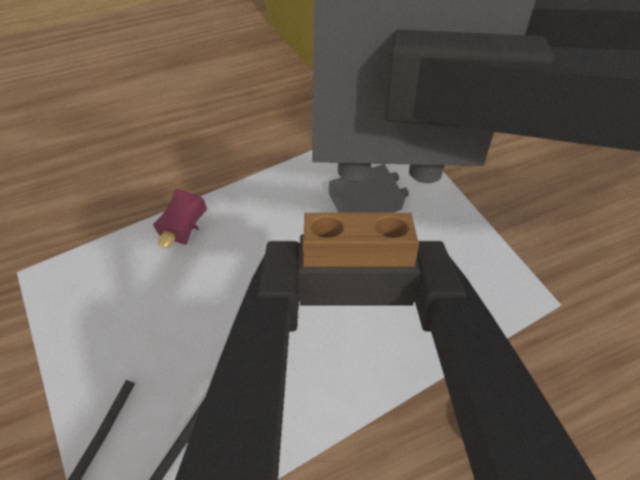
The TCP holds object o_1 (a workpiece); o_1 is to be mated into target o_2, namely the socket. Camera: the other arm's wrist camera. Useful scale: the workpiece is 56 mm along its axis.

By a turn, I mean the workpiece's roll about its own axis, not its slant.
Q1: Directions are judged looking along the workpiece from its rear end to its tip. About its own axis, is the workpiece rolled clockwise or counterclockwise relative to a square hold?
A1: counterclockwise

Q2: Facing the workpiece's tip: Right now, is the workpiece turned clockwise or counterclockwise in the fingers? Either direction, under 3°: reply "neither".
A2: clockwise

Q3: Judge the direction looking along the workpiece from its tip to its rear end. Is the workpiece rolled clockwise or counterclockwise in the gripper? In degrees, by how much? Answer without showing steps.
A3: 10° clockwise

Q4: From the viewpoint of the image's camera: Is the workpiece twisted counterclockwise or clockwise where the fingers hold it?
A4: counterclockwise
